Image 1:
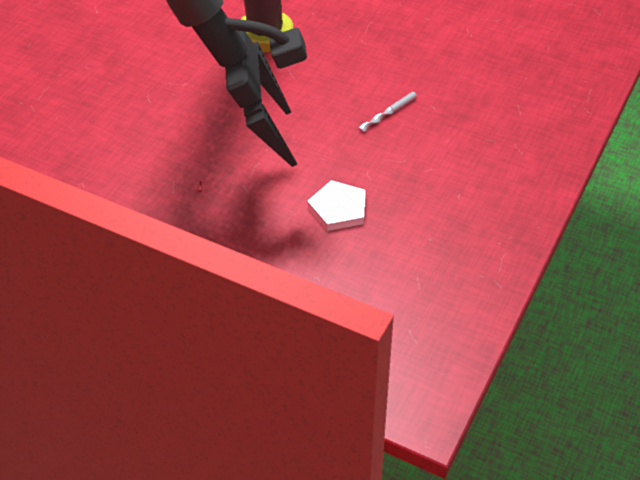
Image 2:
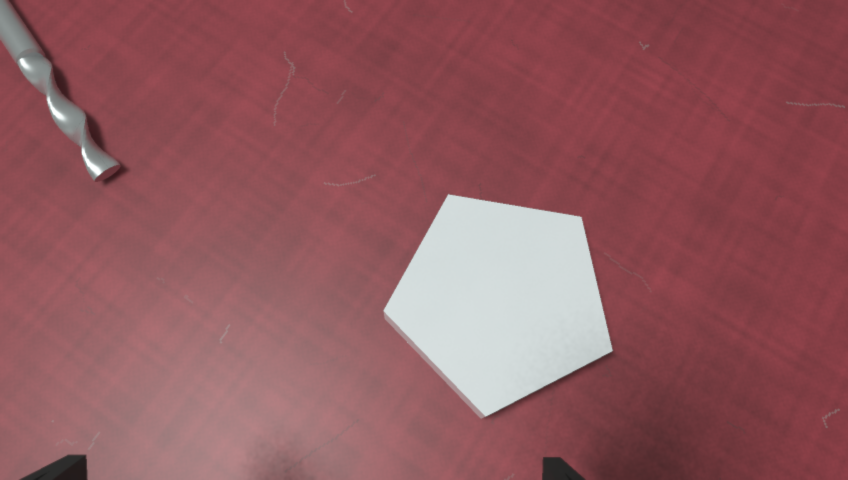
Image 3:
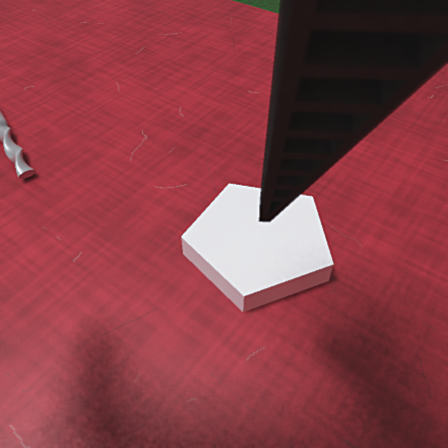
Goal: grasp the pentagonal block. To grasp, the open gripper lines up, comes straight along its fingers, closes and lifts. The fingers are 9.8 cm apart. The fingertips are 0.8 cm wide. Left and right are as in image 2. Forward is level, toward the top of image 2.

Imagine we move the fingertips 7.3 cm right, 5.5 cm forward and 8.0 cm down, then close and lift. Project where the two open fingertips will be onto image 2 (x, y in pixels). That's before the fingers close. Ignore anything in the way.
(421, 304) and (691, 307)

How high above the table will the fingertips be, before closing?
0.9 cm

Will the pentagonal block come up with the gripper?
No.

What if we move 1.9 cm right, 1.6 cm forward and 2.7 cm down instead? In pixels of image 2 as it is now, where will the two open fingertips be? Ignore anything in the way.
(216, 404) and (589, 407)

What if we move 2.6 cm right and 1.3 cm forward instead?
(216, 408) and (655, 411)
